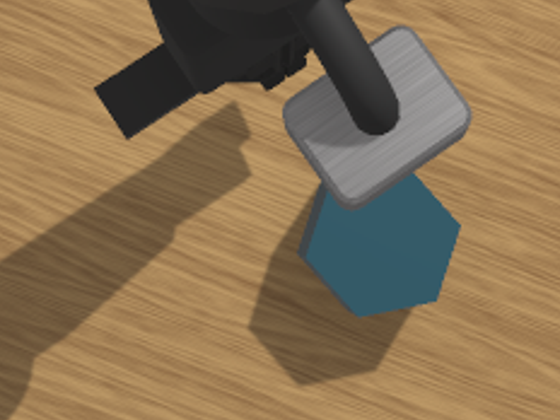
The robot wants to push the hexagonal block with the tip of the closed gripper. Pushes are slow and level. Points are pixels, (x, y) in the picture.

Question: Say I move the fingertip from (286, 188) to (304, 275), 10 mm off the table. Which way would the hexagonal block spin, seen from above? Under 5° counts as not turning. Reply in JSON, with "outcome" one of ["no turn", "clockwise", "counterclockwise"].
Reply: {"outcome": "counterclockwise"}
